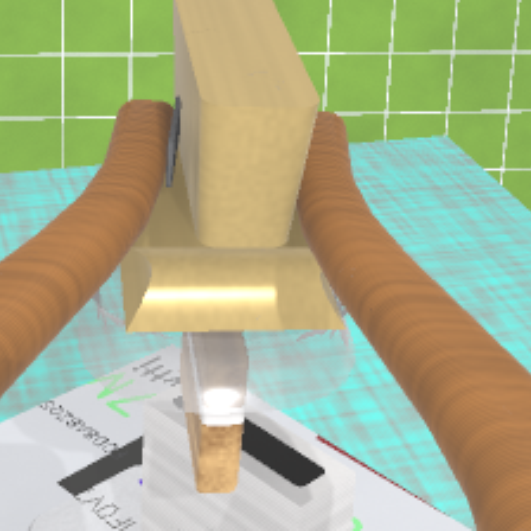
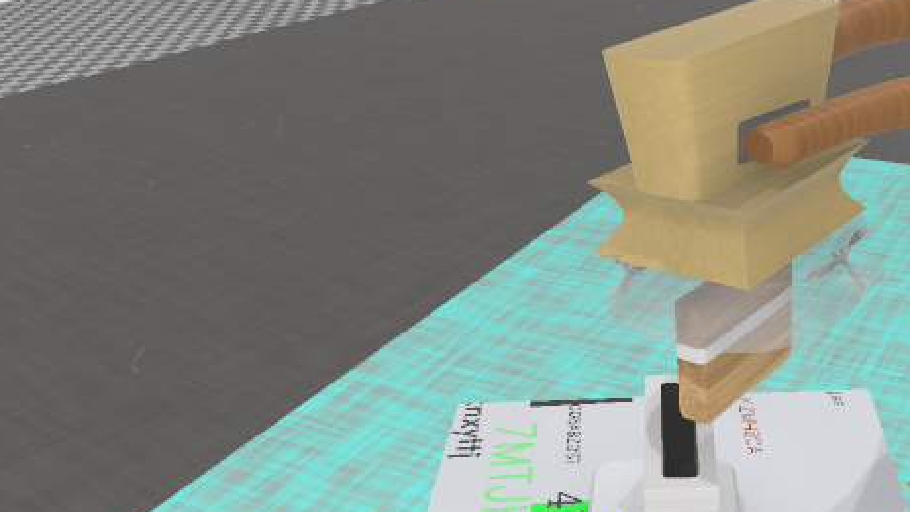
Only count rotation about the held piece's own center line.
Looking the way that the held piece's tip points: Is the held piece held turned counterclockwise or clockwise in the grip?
counterclockwise
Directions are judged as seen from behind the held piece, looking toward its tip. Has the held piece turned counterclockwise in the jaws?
yes
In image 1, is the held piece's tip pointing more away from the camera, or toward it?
away
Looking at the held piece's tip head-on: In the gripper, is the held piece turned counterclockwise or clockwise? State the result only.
clockwise
